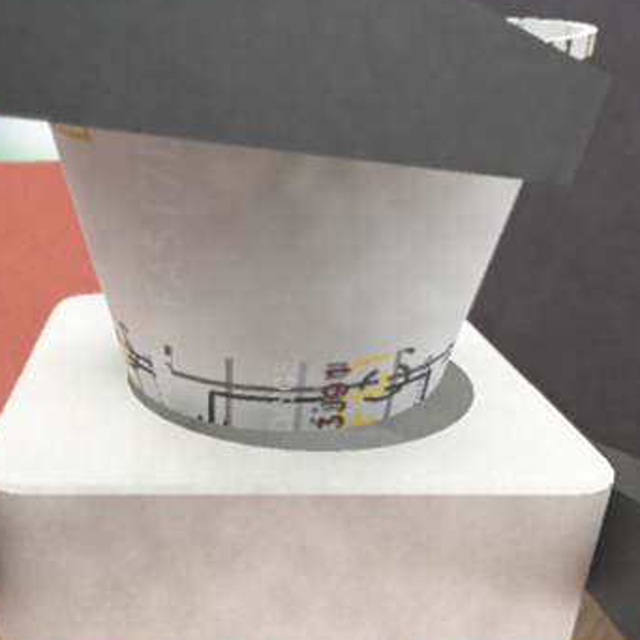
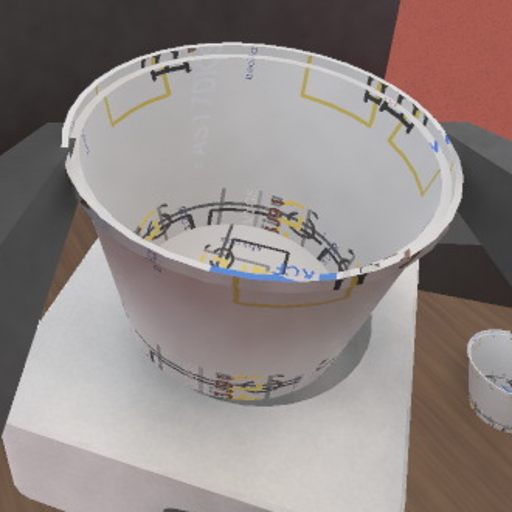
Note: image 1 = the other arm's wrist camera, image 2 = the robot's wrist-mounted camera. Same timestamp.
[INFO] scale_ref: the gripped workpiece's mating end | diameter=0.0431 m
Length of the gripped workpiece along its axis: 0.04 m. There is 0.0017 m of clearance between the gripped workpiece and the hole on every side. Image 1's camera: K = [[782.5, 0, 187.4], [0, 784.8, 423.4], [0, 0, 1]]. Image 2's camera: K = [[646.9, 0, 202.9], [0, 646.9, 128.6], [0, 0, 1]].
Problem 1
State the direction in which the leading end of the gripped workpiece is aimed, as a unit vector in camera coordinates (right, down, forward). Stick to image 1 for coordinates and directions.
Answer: [0.03, 0.87, 0.49]
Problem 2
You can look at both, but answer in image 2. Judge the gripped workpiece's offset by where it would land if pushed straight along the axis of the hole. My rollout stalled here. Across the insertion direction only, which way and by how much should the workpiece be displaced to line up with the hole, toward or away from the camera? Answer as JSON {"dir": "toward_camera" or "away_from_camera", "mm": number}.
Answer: {"dir": "away_from_camera", "mm": 1}
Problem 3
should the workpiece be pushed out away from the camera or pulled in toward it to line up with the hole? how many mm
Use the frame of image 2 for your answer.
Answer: pushed out away from the camera, 1 mm
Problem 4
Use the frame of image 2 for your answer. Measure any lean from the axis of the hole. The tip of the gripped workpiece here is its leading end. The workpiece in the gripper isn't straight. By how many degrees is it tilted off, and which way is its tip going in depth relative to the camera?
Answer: 2°, tip away from the camera
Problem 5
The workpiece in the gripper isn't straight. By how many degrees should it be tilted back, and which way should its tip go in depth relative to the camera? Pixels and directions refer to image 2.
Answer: 2°, tip toward the camera
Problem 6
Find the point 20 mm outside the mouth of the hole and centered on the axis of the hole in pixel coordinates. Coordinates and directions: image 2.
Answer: (258, 225)
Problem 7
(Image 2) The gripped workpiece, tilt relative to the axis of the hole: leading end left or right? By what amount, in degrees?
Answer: Left, 3 deg
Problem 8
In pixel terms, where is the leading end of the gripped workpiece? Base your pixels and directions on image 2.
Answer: (237, 300)
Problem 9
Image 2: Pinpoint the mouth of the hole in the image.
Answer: (253, 302)
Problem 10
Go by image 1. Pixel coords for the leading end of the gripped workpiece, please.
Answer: (281, 353)
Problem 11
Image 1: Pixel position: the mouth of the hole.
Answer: (296, 372)
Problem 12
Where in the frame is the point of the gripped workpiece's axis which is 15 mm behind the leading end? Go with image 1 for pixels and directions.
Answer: (284, 248)
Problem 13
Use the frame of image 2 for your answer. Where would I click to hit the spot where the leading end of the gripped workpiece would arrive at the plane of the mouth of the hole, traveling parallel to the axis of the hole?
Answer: (236, 306)
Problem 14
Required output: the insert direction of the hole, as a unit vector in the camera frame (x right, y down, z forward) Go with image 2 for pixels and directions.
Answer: [-0.01, 0.85, 0.53]
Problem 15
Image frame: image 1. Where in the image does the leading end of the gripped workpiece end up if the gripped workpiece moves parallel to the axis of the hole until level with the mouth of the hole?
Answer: (280, 365)
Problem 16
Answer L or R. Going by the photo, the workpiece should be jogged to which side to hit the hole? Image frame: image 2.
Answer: R
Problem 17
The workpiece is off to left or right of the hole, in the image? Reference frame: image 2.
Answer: Left
